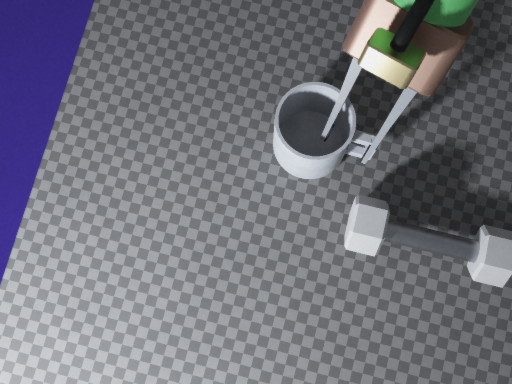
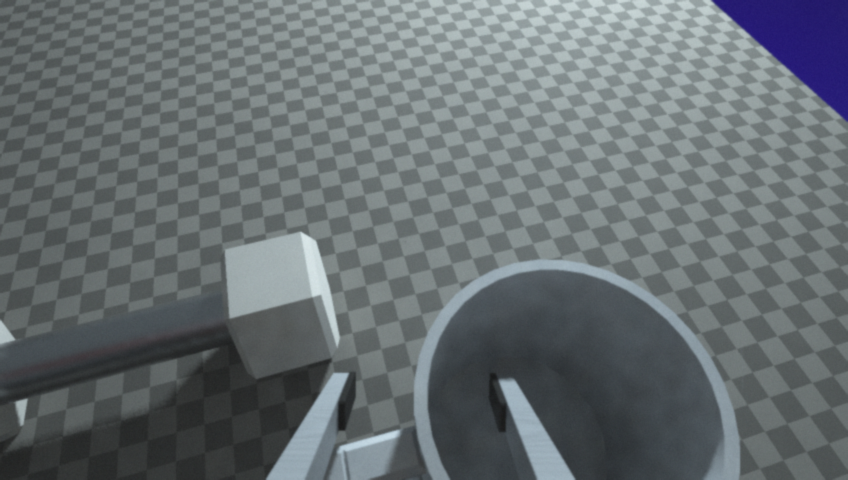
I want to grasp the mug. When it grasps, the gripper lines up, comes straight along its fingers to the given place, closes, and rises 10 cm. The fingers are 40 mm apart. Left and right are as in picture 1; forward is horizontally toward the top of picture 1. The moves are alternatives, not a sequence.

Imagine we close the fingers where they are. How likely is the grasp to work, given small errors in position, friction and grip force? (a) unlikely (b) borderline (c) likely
c

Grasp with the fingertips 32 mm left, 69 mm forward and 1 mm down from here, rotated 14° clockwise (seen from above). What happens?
A finger hits the mug on the way in.

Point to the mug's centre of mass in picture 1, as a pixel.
[317, 136]
